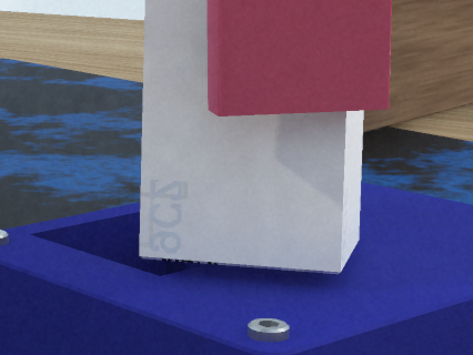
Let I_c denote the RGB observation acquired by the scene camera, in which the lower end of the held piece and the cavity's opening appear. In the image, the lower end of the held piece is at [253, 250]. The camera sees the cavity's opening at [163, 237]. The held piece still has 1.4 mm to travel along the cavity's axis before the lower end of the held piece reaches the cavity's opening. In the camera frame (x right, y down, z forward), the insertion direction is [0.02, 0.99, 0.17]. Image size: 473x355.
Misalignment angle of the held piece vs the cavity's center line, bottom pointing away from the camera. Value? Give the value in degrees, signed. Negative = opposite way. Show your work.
If it were straight, the held piece would be seen about 75° from end-on
It's seen about 80° from end-on
Its rear end leans 80 - 75 = 5° farther from the camera, so its bottom points closer to the camera
So: -5
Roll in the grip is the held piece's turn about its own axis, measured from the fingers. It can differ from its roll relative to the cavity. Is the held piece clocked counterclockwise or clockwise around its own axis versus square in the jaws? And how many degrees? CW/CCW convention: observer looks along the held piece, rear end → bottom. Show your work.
Across its bottom, its midline runs from [160, 243] to [350, 257]
Square in the fingers, that would run from [159, 249] to [345, 250]
So it's rolled about 23° clockwise
So: 23° clockwise
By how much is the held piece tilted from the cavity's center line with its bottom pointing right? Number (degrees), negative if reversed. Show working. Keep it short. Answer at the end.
Bottom at [253, 250]
10 mm back along its center line: [255, 181]
If it were straight, that would be at [254, 182]
The difference has a component of 1.1 px right
At about 7.15 px/mm, that's 1.1 / 7.15 = 0.2 mm
Its rear end leans asin(0.2 / 10) = 1° that way, so its bottom points left
So: -1
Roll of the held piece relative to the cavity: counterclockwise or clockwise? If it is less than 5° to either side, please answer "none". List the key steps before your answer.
Across its bottom, its midline runs from [160, 243] to [350, 257]
Matched to the cavity, that would run from [186, 236] to [327, 265]
So it's rolled about 34° counterclockwise
So: counterclockwise
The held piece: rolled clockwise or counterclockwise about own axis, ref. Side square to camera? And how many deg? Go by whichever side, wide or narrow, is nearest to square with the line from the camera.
9° clockwise
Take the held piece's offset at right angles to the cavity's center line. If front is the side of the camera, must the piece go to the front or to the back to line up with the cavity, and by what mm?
To the back, 10.9 mm.
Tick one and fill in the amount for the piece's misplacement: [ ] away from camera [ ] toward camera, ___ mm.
Toward camera, 10.9 mm
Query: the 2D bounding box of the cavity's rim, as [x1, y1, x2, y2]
[29, 206, 303, 276]
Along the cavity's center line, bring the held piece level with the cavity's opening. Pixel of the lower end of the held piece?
[252, 259]
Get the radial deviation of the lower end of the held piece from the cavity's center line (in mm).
17.0
